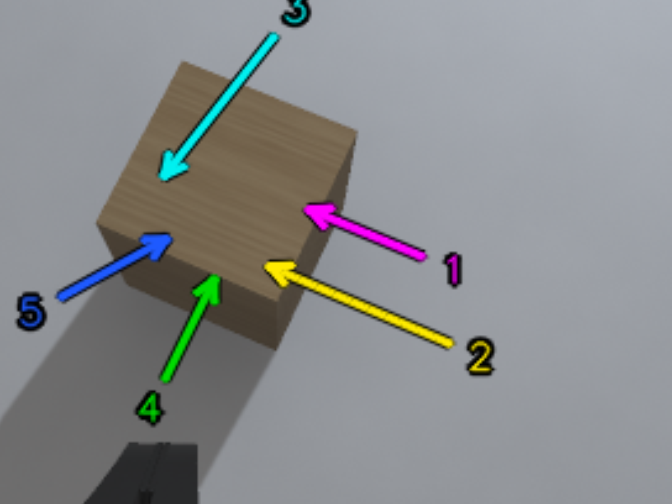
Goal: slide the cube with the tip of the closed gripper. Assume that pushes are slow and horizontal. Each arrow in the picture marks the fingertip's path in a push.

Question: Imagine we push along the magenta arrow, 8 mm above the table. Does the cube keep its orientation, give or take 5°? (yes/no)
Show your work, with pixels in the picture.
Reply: The push goes from (421, 256) to (309, 209).
In the picture, it goes mostly left.
The center of mass is at (232, 214). Projected to the push's height, it's at (234, 236).
The push's line passes above the center of mass.
Pushing left, above the center of mass, turns it counterclockwise.
Answer: no
